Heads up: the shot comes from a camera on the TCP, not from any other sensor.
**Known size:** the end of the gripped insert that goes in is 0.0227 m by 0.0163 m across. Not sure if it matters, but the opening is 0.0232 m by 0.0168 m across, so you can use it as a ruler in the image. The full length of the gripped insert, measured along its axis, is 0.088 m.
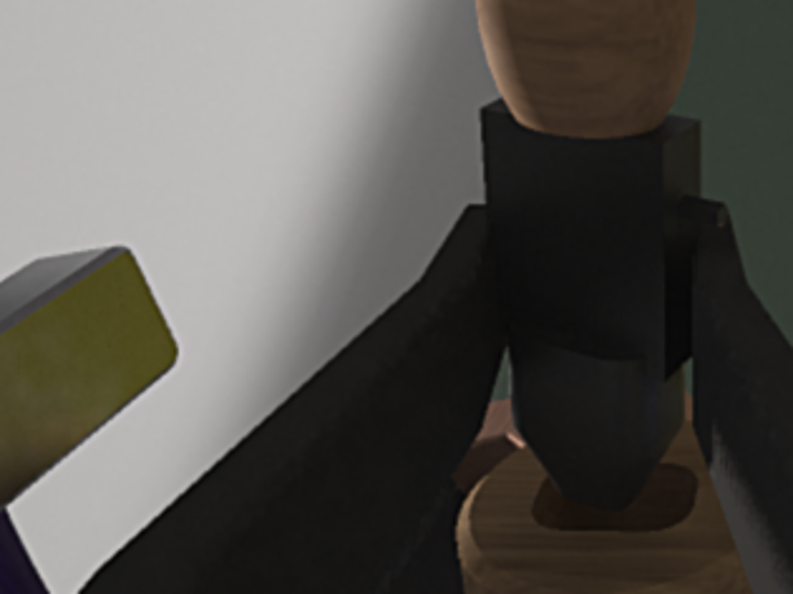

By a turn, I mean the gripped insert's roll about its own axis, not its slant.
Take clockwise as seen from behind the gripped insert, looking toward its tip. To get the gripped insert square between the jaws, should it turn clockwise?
no
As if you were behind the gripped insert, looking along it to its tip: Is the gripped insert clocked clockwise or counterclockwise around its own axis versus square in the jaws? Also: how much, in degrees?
28 degrees clockwise
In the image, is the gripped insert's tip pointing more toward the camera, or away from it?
away
